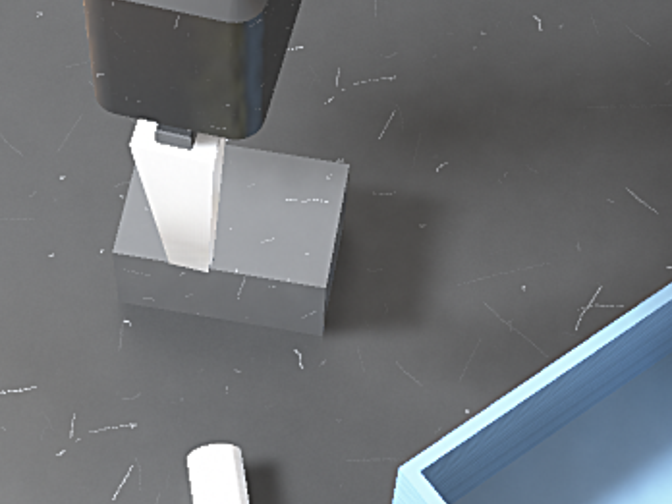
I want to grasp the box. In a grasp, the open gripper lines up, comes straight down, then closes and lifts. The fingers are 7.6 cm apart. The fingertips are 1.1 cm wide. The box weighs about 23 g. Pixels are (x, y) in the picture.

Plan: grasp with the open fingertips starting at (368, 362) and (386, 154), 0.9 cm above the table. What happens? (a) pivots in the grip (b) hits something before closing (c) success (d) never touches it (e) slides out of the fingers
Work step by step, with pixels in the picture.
Way in: clear.
Between the pads: nothing. They close 0.6 cm to the side of it.
Answer: d
